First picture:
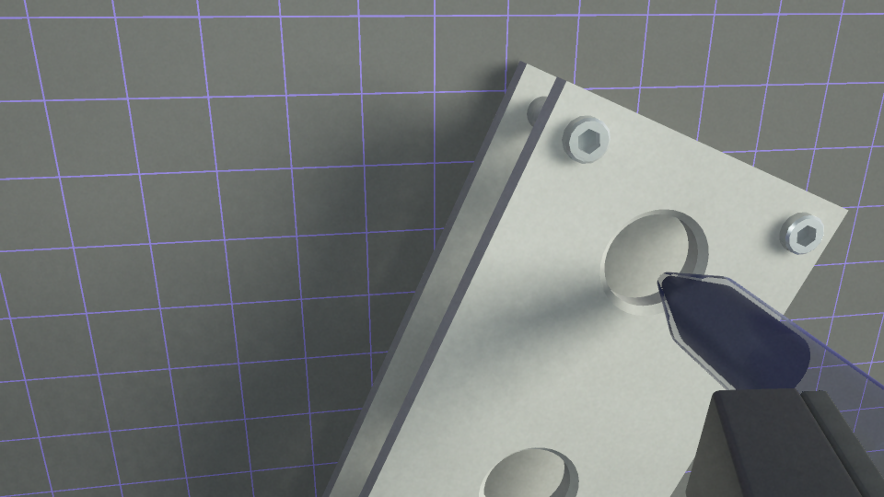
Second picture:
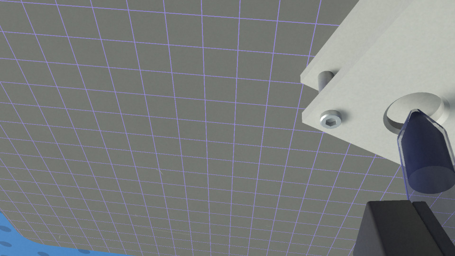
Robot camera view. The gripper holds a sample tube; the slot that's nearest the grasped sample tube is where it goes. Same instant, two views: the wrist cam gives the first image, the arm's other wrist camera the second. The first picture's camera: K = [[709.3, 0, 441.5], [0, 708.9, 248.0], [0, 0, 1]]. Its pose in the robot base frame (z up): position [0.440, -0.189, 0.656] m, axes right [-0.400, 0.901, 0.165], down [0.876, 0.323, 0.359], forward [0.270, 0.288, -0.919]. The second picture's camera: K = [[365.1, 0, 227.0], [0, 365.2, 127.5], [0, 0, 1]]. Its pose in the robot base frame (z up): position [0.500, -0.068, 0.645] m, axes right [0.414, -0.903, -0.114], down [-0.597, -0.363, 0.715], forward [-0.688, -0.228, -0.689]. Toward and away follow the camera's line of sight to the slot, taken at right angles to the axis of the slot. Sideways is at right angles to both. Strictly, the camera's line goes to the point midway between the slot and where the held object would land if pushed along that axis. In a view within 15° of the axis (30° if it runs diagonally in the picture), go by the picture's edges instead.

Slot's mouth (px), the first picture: (654, 264)
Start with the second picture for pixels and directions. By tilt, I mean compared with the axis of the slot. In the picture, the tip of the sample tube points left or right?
right
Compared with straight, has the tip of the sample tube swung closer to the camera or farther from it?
farther
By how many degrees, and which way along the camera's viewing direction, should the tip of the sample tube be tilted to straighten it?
5° toward the camera
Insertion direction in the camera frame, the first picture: [-0.17, -0.36, 0.92]
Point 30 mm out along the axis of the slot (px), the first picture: (787, 377)
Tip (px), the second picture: (415, 112)
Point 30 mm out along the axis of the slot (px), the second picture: (451, 216)
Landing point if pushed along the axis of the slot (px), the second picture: (414, 109)
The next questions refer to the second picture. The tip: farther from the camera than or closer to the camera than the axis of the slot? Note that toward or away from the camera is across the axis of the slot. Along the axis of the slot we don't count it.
Closer
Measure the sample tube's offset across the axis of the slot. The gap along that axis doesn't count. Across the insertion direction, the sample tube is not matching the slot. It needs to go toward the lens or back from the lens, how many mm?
Back from the lens, 2.4 mm.
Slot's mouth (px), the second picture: (415, 115)
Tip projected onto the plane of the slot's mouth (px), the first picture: (661, 276)
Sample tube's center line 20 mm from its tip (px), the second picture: (429, 171)
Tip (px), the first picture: (665, 280)
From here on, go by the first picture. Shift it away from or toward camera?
Toward
